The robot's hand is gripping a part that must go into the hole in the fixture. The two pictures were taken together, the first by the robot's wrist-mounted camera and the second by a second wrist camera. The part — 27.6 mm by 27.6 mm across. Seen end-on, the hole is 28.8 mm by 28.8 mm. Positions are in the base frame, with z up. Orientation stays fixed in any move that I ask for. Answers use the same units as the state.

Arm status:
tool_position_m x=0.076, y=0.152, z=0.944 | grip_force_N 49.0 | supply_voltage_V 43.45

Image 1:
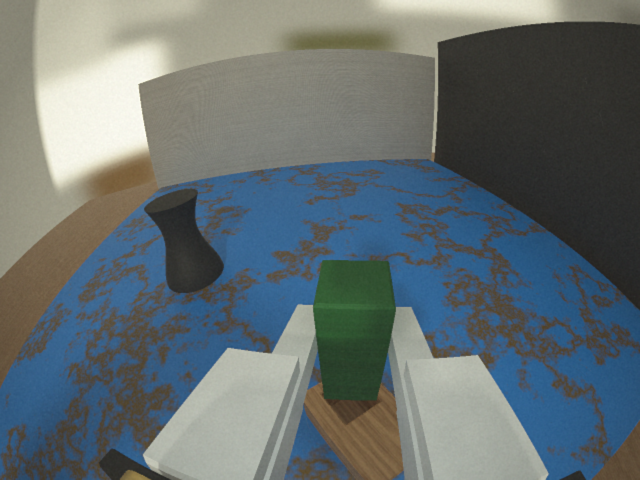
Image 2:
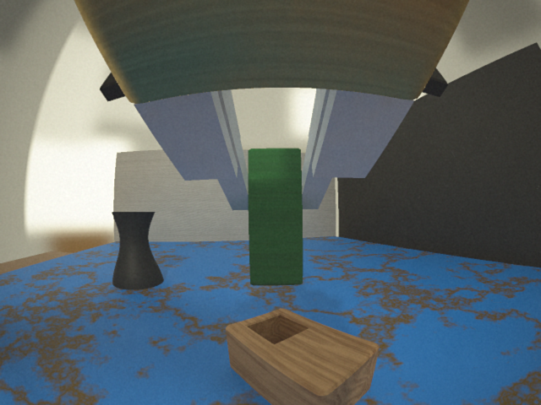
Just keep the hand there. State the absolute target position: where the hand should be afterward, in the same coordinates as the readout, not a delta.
x=0.076, y=0.152, z=0.944
